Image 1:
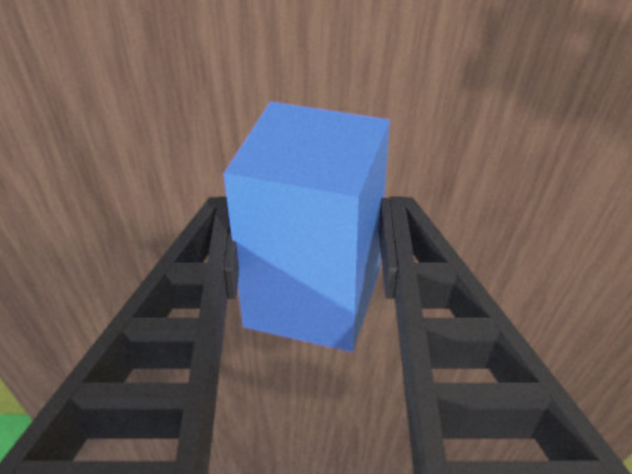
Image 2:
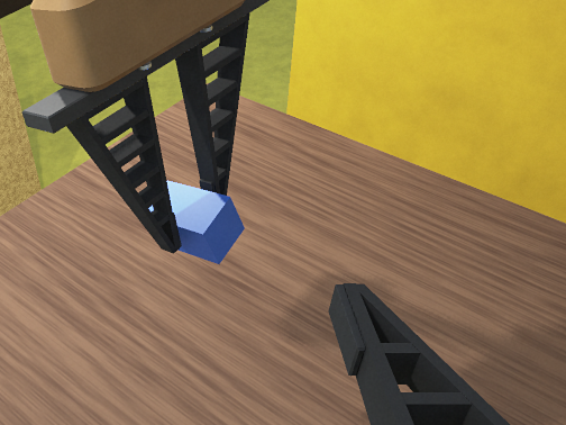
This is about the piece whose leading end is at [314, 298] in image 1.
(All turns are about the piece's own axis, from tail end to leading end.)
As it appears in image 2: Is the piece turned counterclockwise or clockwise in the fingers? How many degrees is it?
17° counterclockwise
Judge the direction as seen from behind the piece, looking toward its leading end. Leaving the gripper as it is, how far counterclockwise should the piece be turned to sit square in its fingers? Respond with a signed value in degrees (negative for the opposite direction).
17
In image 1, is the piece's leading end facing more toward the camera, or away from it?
away
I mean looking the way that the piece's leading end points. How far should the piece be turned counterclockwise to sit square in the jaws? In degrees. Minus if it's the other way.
17
